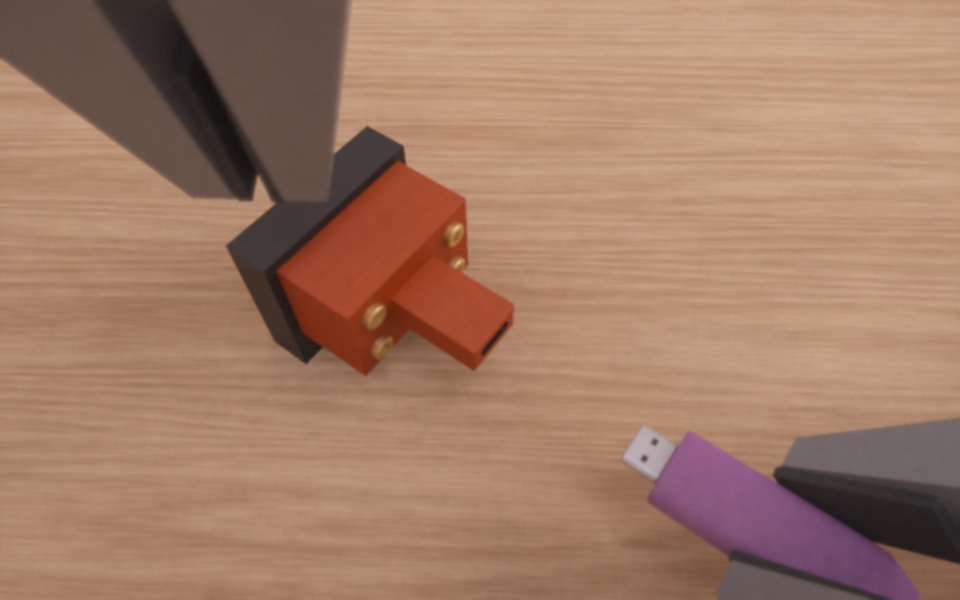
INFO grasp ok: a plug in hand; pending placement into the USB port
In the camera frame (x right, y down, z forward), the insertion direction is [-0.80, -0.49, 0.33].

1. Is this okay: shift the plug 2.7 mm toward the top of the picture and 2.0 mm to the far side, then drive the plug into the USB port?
Yes. It's already straight, so go ahead.
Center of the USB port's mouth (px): (495, 338)
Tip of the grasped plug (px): (631, 442)
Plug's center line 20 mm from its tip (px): (737, 509)
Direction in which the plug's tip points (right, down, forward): [-0.80, -0.49, 0.33]
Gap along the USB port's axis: 31.8 mm
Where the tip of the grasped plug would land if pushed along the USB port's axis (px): (485, 348)
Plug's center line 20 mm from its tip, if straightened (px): (737, 509)
